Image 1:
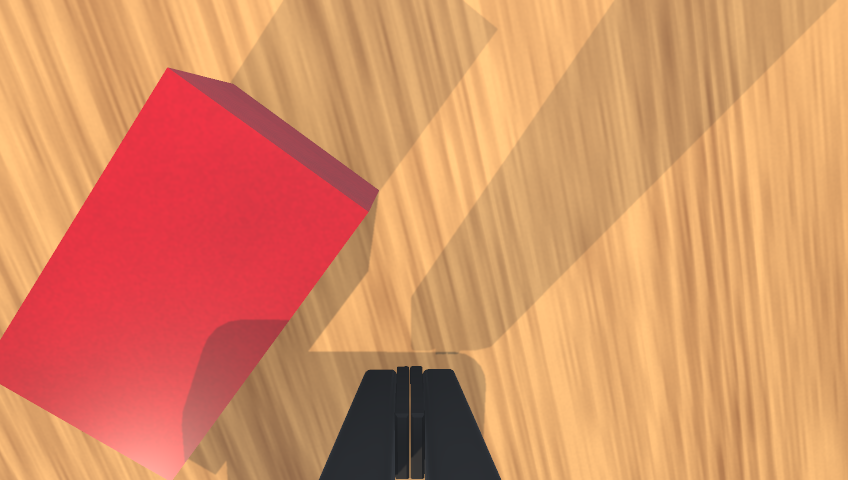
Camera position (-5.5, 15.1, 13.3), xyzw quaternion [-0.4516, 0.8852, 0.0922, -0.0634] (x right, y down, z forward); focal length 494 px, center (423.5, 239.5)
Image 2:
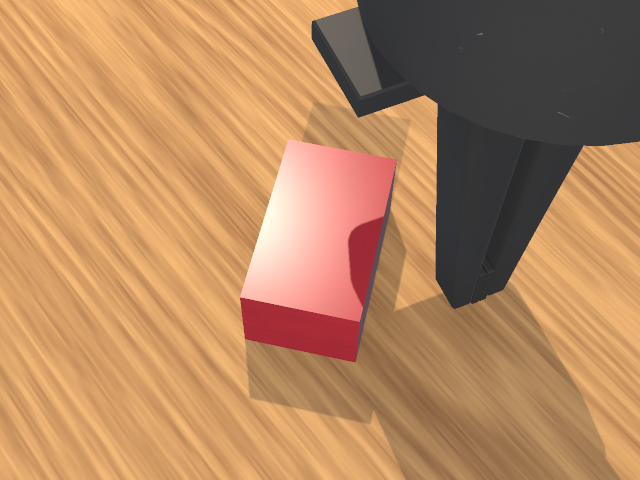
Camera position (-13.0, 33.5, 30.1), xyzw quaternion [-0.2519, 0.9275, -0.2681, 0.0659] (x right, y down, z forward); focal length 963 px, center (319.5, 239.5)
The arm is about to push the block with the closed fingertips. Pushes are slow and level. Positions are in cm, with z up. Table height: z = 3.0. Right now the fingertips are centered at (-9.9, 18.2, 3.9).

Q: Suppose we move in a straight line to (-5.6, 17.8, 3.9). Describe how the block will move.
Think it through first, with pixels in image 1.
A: The push goes from (409, 393) to (297, 216).
In image 1, it goes mostly up.
The center of mass is at (204, 270). Projected to the push's height, it's at (213, 264).
The push's line passes right of the center of mass.
Pushing up, right of the center of mass, turns it counterclockwise.
Answer: It slides, and turns counterclockwise by about 35° (seen from above).
